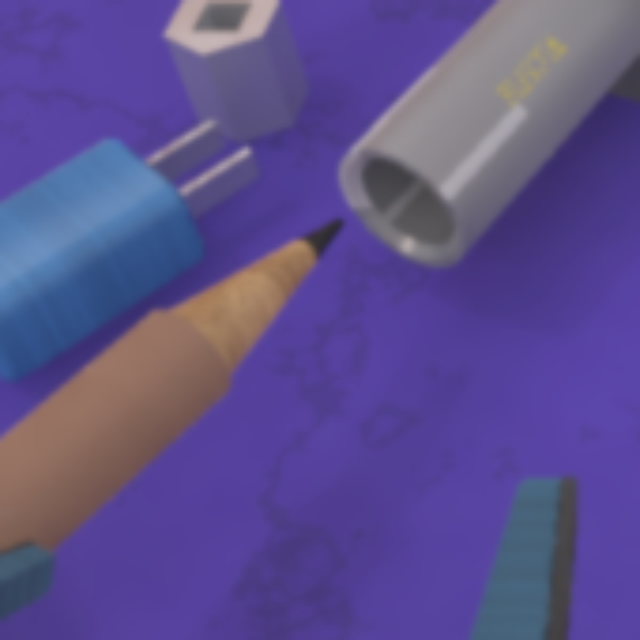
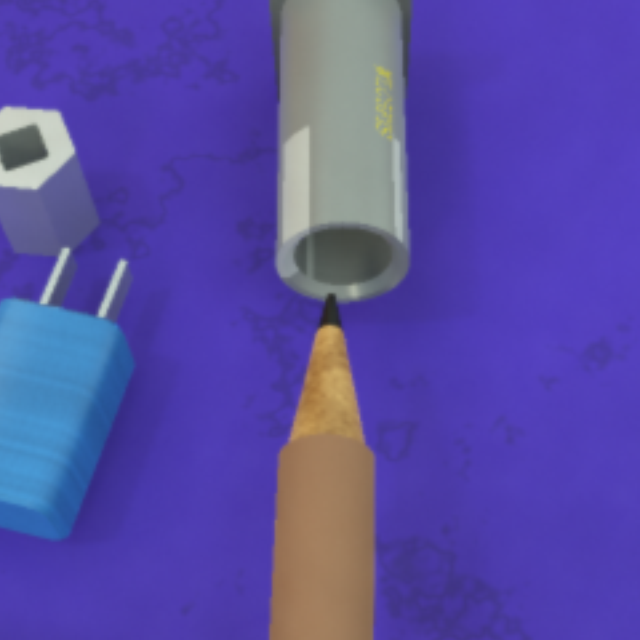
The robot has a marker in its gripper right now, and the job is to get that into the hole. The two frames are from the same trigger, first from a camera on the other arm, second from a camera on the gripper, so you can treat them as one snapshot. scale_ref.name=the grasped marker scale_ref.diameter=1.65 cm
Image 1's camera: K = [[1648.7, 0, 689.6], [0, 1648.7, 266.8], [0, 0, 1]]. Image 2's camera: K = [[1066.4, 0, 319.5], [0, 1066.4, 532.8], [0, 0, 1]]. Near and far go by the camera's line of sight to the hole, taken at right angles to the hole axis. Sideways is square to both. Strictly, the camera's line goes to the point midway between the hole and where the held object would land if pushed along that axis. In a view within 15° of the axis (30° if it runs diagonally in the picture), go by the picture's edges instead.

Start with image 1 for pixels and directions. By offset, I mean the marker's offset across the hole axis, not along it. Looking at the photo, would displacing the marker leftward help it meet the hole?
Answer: No
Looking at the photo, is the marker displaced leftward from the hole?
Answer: Yes
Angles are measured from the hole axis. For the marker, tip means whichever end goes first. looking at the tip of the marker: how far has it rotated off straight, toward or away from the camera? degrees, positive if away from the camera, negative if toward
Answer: +3.1°
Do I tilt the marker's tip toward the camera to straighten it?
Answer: Yes.
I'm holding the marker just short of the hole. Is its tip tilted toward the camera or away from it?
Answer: Away from the camera.
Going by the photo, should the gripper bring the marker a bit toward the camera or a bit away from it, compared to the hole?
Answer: A bit away from the camera, 3.5 mm.
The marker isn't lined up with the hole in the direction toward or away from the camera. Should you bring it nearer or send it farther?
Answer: Farther
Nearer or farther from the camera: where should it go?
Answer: farther
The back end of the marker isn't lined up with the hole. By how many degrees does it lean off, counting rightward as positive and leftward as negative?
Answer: -4.4°
